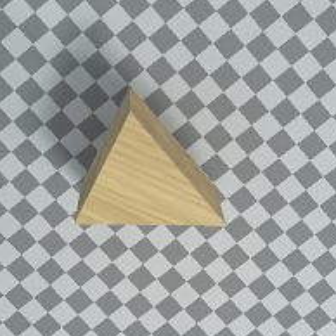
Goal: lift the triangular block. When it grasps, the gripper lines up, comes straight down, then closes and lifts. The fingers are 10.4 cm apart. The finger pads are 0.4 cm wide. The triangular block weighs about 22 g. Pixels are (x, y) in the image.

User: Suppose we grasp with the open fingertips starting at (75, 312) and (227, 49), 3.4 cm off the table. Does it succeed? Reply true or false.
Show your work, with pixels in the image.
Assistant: Way in: clear.
The fingers overlap it by 0.3 cm from their tips.
Width at the pads: 2.8 cm
Once gripped, the pads press on it about 25° from head-on.
Weight: about 22 g
Center of mass: (143, 169), 0.2 cm horizontally from the middle of where it's gripped
The pads can hold that.
Answer: true
